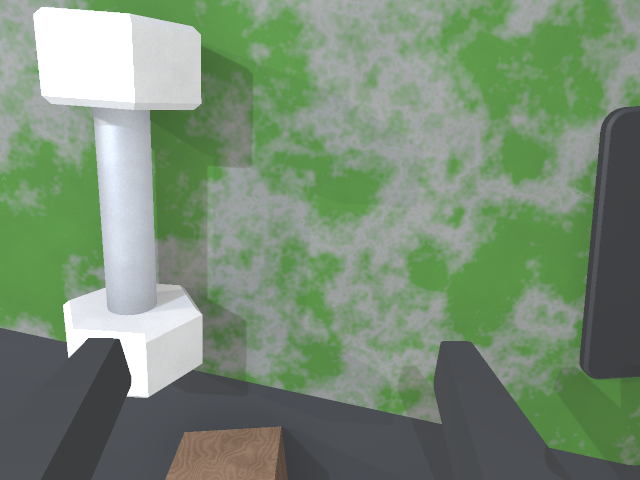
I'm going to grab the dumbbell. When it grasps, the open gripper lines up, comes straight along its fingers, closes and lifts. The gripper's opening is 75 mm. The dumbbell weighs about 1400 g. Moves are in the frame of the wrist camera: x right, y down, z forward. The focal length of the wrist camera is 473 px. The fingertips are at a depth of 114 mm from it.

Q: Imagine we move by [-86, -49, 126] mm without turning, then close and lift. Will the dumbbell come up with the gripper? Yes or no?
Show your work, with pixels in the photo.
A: Open fingertips: [59, 199] and [206, 200]
Their height above the table: 20 mm
Way in: clear.
The fingers overlap it by 26 mm from their tips.
Width at the pads: 24 mm
Once gripped, the pads press on it head-on.
Weight: about 1400 g
Center of mass: [127, 211]
The pads can hold that.
Answer: Yes
